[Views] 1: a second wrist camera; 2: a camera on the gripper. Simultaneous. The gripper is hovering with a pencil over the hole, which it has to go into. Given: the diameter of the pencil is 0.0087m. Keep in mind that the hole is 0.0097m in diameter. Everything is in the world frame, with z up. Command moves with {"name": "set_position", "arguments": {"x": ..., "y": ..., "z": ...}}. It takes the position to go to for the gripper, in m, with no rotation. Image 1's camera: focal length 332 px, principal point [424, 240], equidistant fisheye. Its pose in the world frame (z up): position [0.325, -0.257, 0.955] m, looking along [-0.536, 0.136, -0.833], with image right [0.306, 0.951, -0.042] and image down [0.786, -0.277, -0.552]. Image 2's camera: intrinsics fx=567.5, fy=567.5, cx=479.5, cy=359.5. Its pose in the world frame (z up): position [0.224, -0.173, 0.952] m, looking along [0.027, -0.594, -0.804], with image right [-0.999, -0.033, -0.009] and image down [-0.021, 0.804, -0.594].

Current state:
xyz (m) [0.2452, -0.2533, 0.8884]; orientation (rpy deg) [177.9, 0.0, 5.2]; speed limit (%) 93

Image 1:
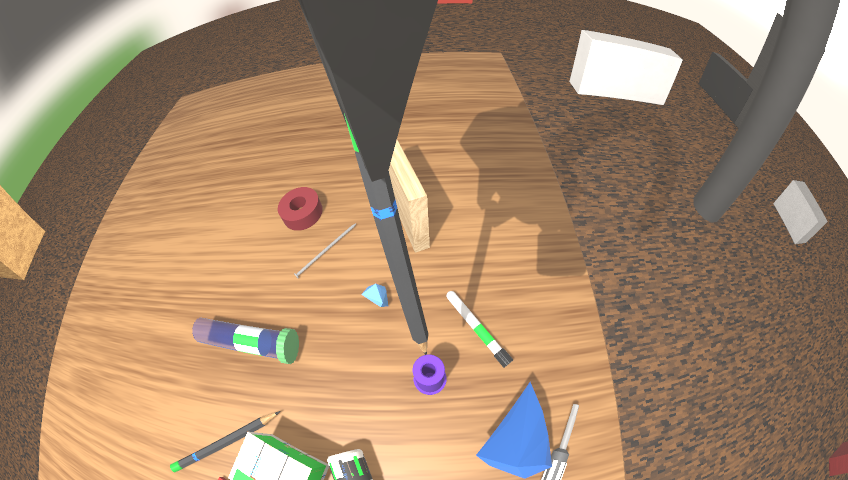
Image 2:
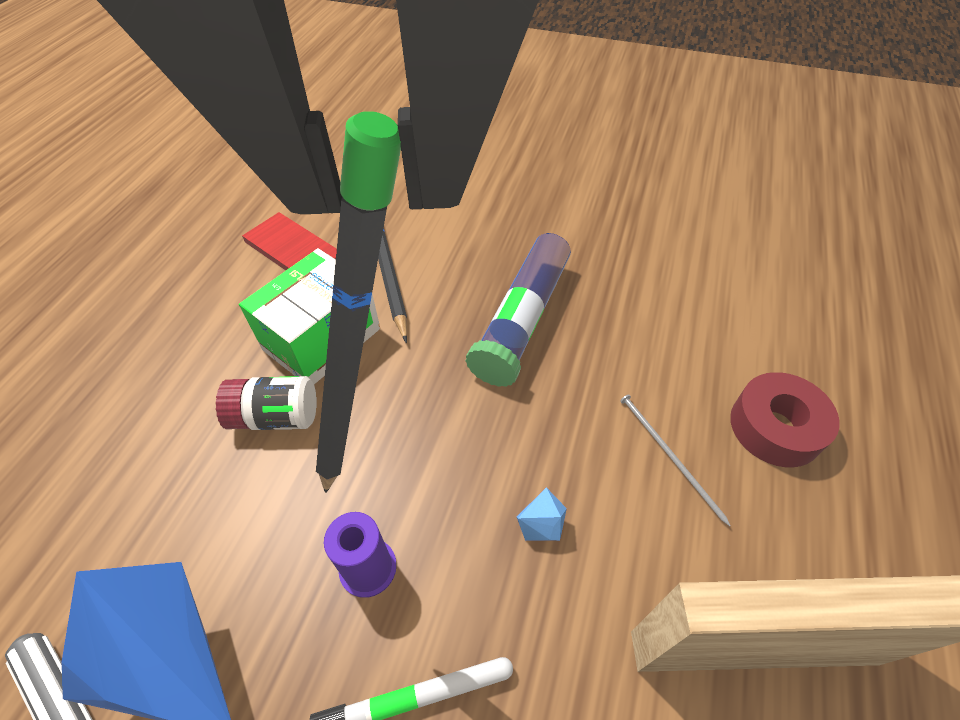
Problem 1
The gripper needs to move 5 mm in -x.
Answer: {"name": "set_position", "arguments": {"x": 0.2402, "y": -0.2533, "z": 0.8884}}
